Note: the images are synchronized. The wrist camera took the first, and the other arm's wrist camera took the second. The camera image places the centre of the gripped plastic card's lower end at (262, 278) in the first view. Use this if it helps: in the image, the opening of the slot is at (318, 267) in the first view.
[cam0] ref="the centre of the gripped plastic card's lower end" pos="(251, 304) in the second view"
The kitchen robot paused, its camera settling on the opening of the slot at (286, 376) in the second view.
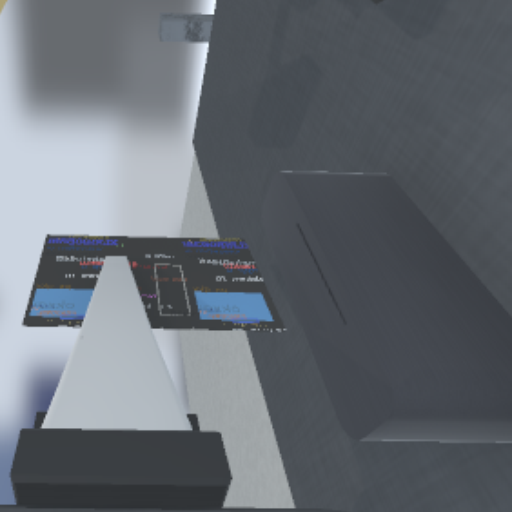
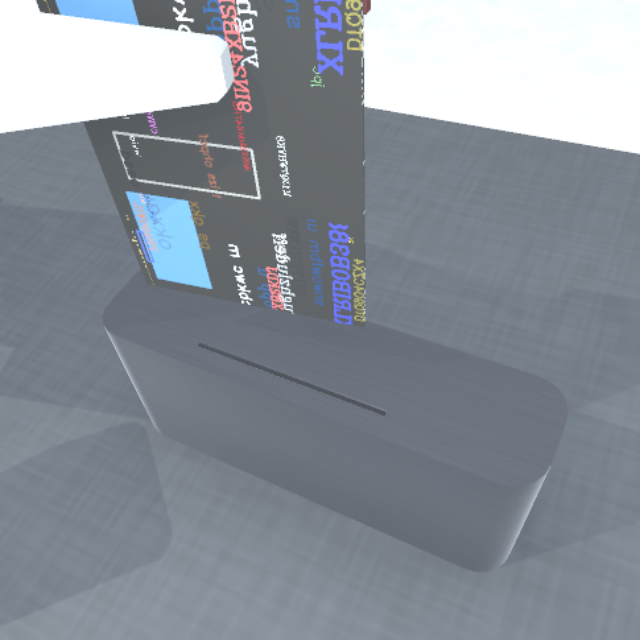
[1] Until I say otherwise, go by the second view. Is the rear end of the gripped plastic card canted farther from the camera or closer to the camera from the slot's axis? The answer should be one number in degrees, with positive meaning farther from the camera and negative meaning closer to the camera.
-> 0
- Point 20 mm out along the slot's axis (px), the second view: (277, 323)
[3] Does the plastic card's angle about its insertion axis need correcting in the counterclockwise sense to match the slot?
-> No.
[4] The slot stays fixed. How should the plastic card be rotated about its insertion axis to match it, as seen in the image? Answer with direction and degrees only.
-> clockwise 9 degrees
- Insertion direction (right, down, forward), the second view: [0.10, 0.58, 0.81]
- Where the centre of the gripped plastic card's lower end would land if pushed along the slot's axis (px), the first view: (323, 280)
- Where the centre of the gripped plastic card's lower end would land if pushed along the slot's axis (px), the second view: (264, 368)
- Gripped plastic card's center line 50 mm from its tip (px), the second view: (205, 92)
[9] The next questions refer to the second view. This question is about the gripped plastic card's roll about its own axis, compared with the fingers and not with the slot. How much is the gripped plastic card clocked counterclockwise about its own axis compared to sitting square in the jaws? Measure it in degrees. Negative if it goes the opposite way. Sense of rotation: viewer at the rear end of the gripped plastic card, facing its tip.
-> -6
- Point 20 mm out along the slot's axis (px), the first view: (267, 266)
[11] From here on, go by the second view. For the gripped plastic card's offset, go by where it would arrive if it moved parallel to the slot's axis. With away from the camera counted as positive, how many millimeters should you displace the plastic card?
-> -4.1 mm
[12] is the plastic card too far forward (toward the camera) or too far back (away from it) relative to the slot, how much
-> too far back, 4.1 mm
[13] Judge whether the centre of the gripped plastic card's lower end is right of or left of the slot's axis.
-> Left
